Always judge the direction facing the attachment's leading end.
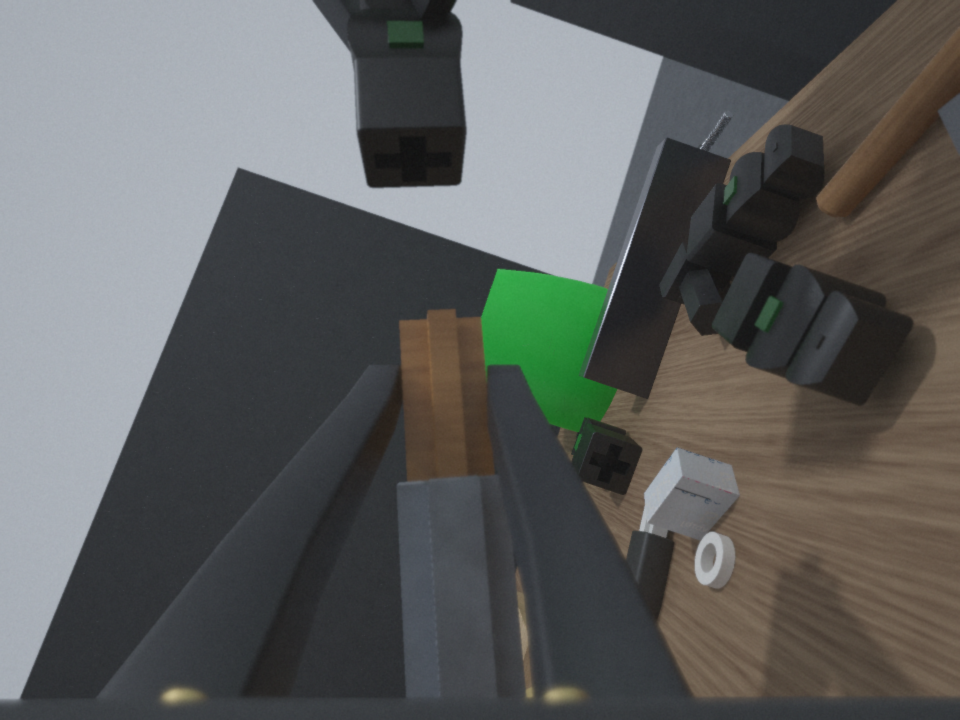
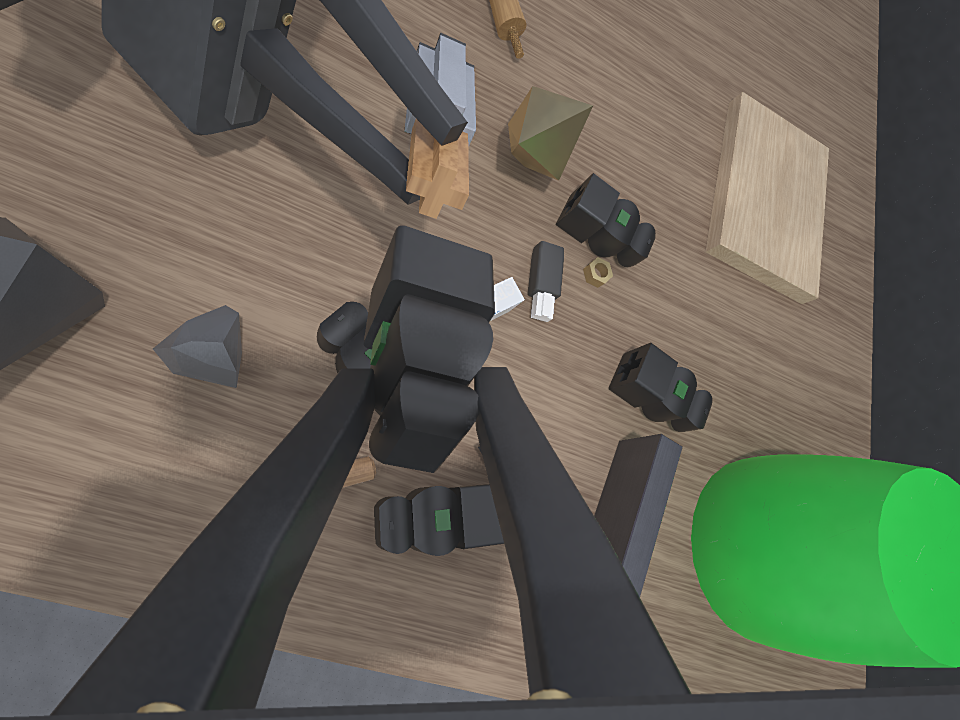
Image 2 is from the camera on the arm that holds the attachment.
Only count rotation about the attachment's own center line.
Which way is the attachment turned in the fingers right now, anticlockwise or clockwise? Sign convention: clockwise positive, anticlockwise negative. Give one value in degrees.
-22.8

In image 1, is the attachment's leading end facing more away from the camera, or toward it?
Toward

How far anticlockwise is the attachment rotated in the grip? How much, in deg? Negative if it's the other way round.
22.8
